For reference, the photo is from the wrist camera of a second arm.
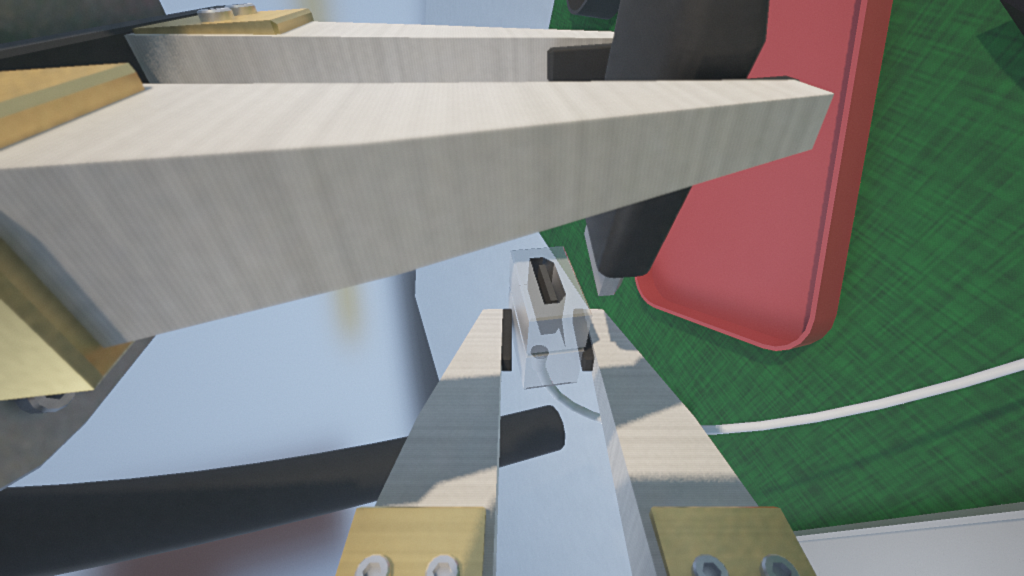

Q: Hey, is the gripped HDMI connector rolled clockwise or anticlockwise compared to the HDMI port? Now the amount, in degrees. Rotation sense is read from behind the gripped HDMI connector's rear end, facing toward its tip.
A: 4° clockwise
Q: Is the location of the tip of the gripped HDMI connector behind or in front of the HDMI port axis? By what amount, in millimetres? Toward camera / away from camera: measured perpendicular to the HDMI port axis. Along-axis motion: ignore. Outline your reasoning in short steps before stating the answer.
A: Tip at (602, 263), HDMI port at (548, 278)
Gap along the axis ≈ 8.8 mm
Pushed straight in, it lands at (595, 297)
Its miss has a component of 10.8 px toward the viewer
Scale that way ≈ 3.29 px/mm
Offset = 10.8 / 3.29 = 3.3 mm
Final answer: 3.3 mm in front
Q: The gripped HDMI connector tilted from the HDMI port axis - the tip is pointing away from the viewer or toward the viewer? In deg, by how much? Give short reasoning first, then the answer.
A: If it were straight, the gripped HDMI connector would be seen about 52° from end-on
It's seen about 37° from end-on
Its rear end leans 52 - 37 = 15° toward the viewer, so its tip points away from the viewer
Final answer: 15° away
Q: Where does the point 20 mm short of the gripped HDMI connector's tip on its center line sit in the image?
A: (629, 183)
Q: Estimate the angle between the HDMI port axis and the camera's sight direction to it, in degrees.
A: 49
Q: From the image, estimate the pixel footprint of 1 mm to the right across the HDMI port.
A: 4.8
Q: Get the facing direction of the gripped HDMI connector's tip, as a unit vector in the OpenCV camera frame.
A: [0.00, 0.52, 0.85]
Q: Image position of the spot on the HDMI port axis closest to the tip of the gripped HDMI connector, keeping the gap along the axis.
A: (552, 244)
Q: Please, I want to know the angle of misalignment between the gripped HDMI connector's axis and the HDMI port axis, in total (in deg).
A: 16
